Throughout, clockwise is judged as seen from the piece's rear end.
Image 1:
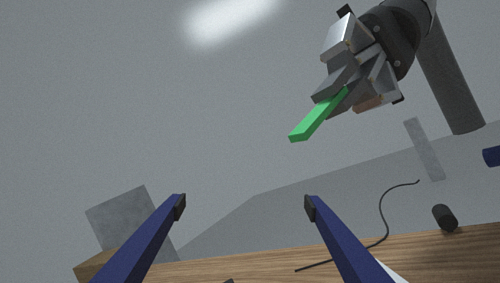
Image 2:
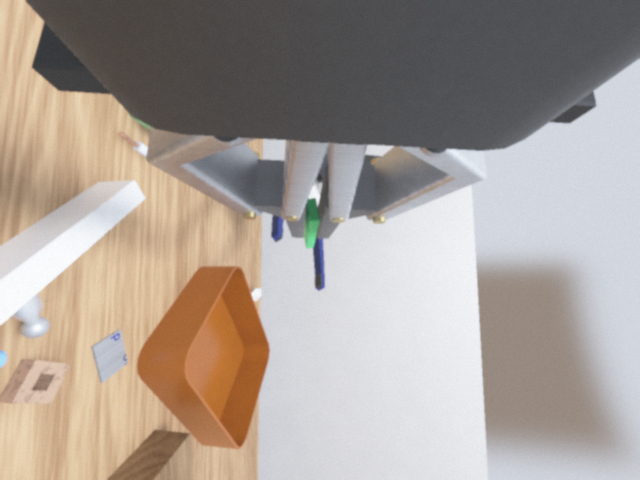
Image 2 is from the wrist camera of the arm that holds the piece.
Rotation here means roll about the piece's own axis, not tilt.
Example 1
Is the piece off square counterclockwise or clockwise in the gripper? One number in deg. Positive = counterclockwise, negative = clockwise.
11
